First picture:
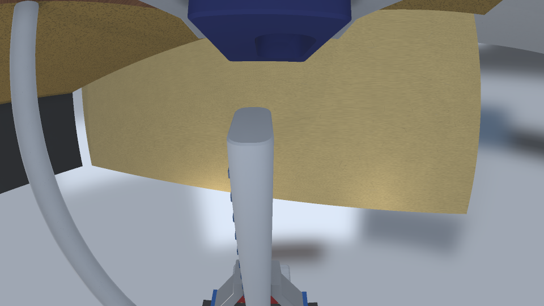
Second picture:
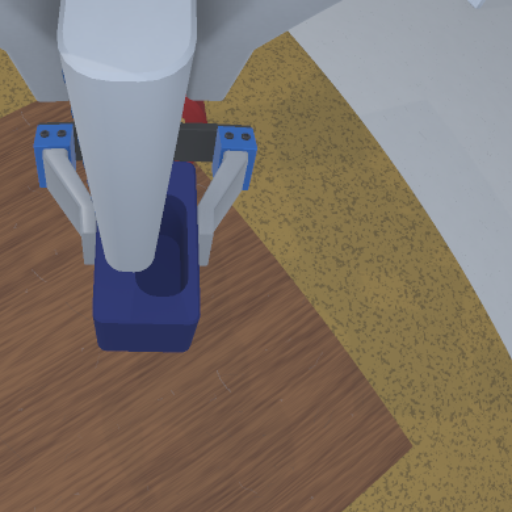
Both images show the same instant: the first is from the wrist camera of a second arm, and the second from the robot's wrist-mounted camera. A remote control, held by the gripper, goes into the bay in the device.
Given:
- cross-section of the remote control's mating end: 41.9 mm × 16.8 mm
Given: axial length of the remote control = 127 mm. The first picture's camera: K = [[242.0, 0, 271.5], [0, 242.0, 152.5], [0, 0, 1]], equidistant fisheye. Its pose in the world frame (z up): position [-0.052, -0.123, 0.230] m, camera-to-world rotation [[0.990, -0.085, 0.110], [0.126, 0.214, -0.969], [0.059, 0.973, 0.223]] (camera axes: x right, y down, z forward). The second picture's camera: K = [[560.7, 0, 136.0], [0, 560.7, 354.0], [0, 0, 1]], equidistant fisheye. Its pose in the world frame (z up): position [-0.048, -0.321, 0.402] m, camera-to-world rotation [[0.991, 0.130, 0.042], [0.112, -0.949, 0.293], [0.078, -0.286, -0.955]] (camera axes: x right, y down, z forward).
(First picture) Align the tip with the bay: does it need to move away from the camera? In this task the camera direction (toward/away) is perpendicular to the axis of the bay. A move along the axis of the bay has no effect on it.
no
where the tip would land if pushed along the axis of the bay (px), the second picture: (130,250)

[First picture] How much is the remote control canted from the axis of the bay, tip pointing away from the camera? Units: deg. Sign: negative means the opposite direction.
-14.9

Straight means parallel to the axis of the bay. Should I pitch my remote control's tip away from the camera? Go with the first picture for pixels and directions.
Yes.
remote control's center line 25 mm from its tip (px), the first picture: (252,173)
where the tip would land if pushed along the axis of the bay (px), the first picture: (251,50)
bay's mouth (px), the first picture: (282,48)
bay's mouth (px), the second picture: (161,242)

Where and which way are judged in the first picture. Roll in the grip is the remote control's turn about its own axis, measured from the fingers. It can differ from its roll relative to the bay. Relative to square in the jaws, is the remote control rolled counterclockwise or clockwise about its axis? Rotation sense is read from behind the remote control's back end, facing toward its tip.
clockwise
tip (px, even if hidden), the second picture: (131,212)

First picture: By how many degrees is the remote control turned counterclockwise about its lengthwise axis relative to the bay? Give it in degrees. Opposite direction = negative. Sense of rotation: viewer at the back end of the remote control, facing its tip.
-0.7
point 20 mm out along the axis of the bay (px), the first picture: (281,99)
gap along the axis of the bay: 29.0 mm
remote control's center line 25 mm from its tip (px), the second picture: (131,188)

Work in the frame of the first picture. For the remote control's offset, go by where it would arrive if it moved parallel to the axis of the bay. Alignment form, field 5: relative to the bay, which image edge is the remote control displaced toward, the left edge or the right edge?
Left edge
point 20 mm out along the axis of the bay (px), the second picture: (164,216)
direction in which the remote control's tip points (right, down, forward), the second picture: [-0.01, 0.03, 1.00]
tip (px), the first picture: (251,121)

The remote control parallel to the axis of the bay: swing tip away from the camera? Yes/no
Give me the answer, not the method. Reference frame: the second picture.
no

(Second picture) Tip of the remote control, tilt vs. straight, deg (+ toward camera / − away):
-14.9°
